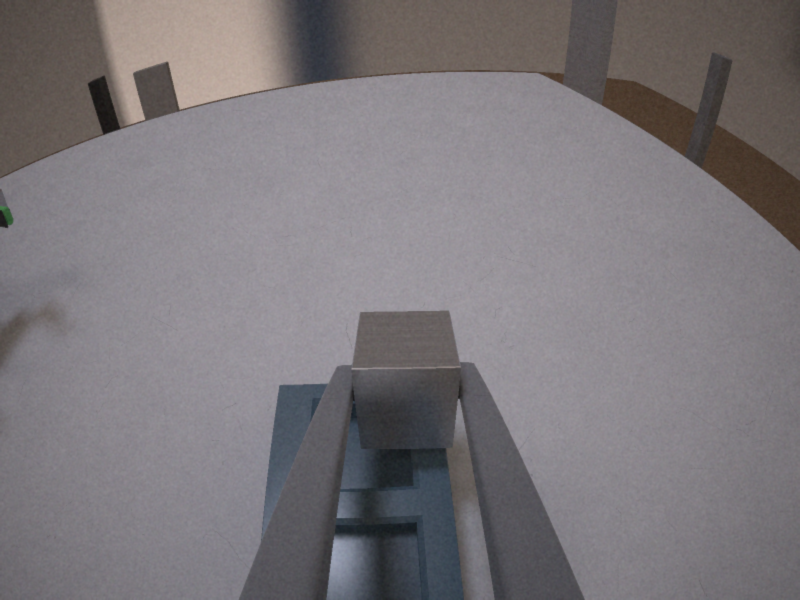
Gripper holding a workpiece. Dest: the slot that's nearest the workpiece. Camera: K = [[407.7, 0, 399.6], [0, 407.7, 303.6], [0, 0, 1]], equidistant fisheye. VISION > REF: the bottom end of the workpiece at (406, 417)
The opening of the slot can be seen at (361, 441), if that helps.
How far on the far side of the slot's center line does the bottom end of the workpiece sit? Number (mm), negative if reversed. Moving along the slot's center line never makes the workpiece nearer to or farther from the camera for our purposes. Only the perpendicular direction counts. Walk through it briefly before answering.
Bottom at (406, 417), slot at (361, 441)
Gap along the axis ≈ 10.2 mm
Pushed straight in, it lands at (406, 430)
Its miss has a component of 6.1 px further from the camera
Scale that way ≈ 2.33 px/mm
Offset = 6.1 / 2.33 = 2.6 mm
Final answer: 2.6
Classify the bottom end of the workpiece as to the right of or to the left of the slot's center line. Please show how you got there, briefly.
Bottom at (406, 417), slot at (361, 441)
Gap along the axis ≈ 10.2 mm
Pushed straight in, it lands at (406, 430)
Its miss has a component of 45.7 px to the right
Scale that way ≈ 2.66 px/mm
Offset = 45.7 / 2.66 = 17.2 mm
Final answer: Right
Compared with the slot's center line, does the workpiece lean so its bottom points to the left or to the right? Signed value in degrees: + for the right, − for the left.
-2
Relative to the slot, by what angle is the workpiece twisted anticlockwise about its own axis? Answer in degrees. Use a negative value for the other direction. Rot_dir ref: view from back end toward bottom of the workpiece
-3
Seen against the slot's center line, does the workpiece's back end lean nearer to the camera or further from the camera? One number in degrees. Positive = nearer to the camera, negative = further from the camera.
-14
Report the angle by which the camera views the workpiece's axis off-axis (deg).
44
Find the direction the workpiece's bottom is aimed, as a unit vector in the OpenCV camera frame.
[0.01, 0.86, 0.50]
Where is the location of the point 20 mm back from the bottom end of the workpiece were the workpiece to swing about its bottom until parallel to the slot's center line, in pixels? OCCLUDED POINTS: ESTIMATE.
(405, 386)
